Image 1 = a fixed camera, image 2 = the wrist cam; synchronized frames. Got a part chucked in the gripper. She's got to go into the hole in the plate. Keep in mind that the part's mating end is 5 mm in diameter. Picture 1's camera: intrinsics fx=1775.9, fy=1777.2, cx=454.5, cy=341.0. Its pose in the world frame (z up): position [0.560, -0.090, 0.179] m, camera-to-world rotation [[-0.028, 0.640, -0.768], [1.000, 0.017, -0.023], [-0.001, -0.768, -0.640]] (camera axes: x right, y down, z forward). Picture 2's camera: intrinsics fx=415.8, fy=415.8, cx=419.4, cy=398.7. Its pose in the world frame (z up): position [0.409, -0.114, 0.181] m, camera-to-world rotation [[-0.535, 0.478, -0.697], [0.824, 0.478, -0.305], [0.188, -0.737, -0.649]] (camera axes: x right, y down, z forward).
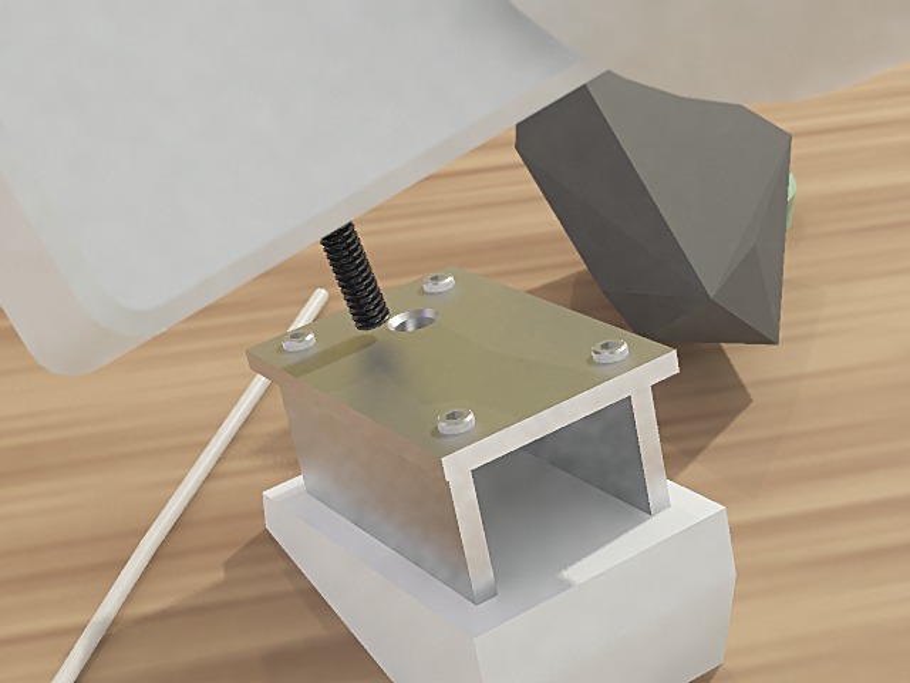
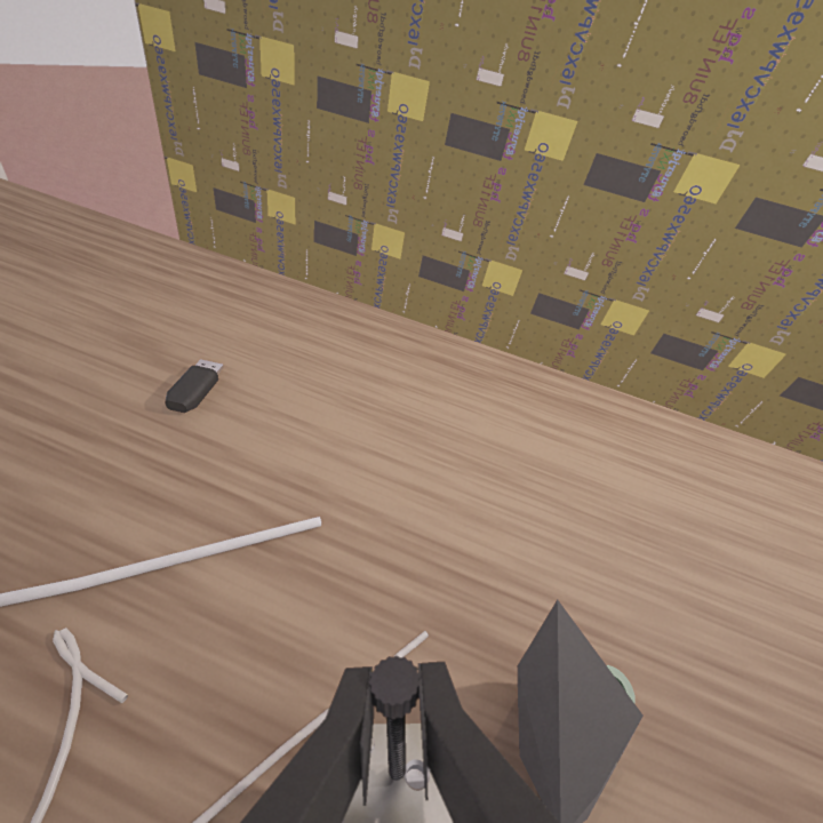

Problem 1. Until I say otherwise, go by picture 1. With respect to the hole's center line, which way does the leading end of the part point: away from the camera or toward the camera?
away

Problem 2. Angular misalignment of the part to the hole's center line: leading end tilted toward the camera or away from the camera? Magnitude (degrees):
away, 3 degrees

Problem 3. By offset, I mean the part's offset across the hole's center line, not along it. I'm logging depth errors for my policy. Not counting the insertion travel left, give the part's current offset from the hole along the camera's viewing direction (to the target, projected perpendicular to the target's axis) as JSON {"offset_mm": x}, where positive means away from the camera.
{"offset_mm": -2.3}

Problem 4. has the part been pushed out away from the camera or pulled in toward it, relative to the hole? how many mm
pulled in toward the camera, 2.3 mm

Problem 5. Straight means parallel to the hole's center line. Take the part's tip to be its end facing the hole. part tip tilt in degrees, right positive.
8

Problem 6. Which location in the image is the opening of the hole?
[413, 319]

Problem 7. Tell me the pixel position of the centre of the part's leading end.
[373, 321]

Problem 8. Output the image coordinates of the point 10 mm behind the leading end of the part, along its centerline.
[345, 255]

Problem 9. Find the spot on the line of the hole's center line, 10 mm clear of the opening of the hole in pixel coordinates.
[397, 249]

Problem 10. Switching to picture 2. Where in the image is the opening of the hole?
[416, 774]

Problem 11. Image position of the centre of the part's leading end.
[397, 770]

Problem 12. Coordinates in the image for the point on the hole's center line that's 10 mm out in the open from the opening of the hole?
[422, 751]

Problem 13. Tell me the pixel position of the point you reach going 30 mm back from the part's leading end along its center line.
[395, 694]

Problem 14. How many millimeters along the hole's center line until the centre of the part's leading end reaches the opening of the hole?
1.9 mm

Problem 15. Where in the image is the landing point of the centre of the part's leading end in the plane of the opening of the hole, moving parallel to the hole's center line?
[396, 774]

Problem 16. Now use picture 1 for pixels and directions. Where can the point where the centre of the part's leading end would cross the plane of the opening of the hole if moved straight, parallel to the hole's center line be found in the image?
[376, 334]
